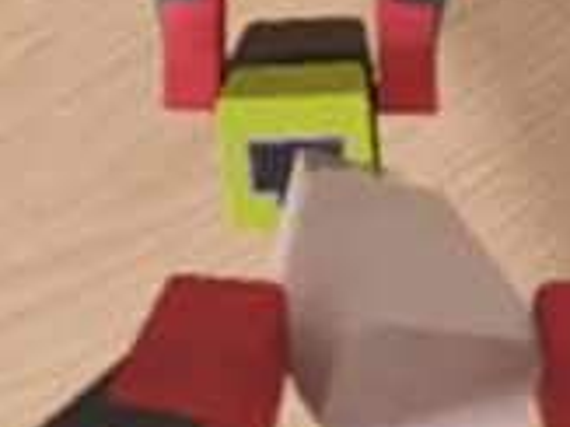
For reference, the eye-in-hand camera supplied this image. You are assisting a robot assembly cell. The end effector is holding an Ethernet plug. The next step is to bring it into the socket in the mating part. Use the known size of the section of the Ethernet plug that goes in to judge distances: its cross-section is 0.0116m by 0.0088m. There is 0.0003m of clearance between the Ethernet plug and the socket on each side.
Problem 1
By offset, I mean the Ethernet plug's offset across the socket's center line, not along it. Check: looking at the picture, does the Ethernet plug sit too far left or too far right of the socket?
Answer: Too far right
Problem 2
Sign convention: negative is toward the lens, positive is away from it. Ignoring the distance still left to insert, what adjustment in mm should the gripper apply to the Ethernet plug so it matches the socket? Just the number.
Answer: 4.4
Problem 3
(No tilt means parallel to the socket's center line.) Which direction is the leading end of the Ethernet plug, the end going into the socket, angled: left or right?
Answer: left
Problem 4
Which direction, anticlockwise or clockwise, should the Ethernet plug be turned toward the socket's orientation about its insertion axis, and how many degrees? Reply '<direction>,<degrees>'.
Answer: anticlockwise,19
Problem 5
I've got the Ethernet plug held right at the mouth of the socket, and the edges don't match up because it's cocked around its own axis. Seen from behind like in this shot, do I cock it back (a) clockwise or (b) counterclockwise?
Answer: b
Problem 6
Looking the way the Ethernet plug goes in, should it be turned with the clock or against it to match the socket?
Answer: Against it
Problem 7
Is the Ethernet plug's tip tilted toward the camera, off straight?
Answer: No.
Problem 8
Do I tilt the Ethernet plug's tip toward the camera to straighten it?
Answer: Yes.
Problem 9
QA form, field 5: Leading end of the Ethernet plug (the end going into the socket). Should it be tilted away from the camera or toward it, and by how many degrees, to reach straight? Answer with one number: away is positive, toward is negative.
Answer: -3°
